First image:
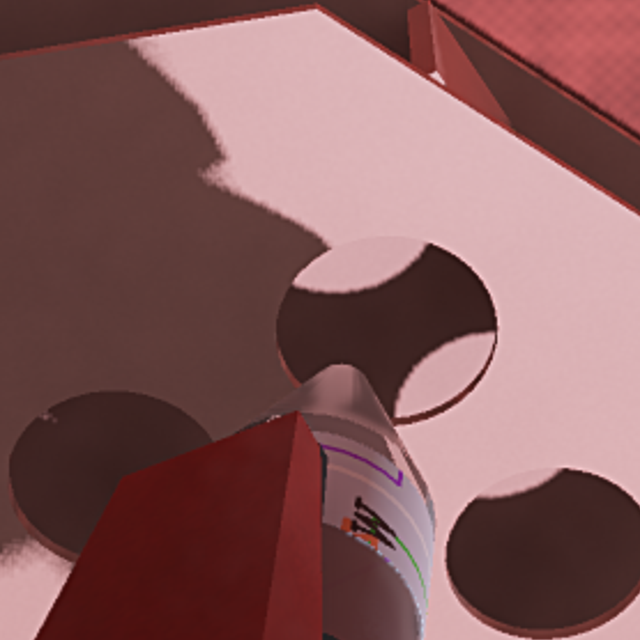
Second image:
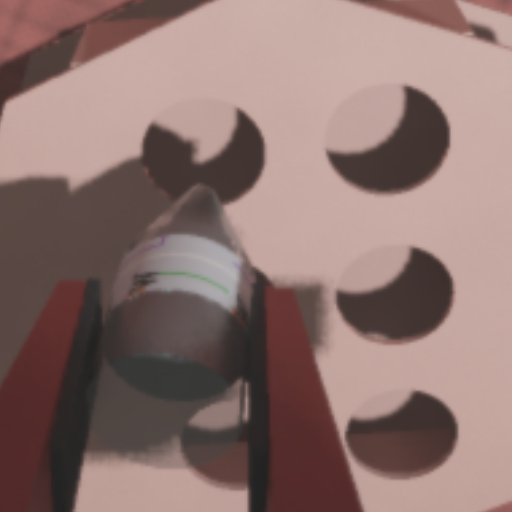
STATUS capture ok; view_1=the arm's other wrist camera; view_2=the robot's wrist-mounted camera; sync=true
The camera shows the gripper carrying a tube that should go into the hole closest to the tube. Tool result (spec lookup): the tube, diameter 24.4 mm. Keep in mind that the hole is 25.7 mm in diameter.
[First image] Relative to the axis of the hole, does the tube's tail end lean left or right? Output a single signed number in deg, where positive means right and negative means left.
-7

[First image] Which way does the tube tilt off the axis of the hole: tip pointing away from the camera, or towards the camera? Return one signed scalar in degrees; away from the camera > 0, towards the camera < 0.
1

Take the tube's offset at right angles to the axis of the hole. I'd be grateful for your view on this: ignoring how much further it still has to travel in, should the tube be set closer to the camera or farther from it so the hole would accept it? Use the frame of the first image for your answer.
closer
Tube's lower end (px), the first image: (342, 387)
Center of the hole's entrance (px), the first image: (387, 333)
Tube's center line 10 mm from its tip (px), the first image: (330, 443)
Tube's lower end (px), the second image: (202, 197)
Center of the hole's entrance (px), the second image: (203, 154)
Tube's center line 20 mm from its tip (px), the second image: (189, 270)
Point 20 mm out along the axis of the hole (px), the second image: (198, 211)
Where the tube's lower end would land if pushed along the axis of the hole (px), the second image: (203, 178)
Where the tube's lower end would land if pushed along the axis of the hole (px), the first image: (342, 352)

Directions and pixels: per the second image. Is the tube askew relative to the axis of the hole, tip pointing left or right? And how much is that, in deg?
4° right

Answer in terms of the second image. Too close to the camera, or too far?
Too far.

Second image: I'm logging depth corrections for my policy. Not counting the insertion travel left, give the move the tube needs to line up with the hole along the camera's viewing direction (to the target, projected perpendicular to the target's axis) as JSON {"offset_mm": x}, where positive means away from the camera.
{"offset_mm": -6}
